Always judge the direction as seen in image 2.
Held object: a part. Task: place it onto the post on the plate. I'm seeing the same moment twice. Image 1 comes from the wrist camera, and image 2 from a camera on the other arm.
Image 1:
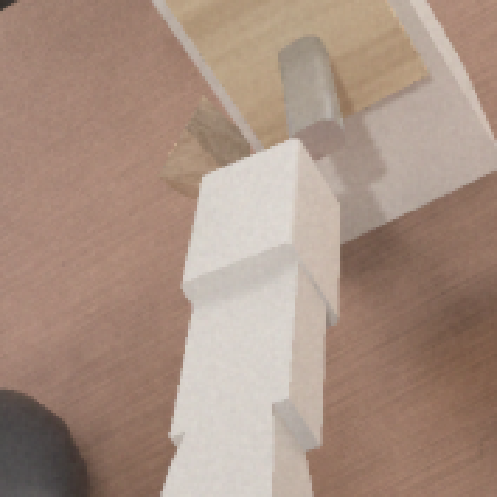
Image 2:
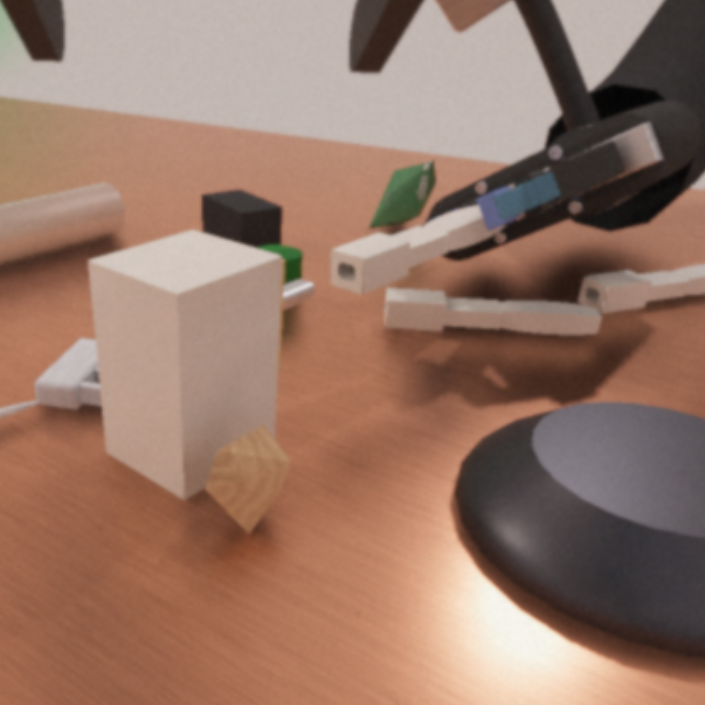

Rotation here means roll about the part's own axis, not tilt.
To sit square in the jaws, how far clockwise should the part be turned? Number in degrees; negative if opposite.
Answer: -31
